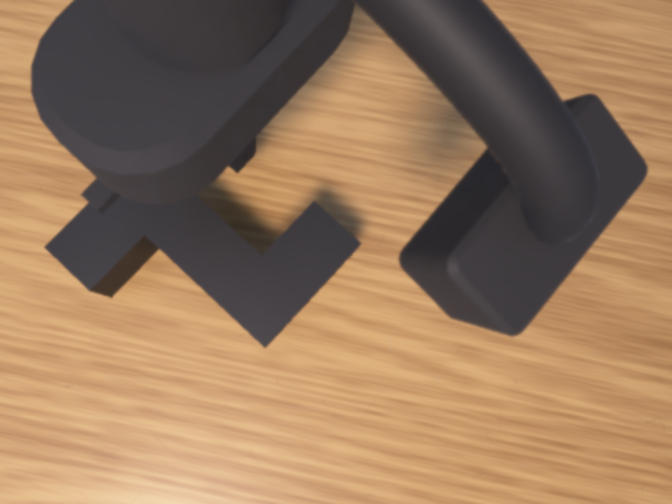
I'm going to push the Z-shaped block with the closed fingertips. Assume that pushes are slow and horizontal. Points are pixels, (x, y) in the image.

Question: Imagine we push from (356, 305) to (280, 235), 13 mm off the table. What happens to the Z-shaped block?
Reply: It slides, and turns counterclockwise by about 15° (seen from above).
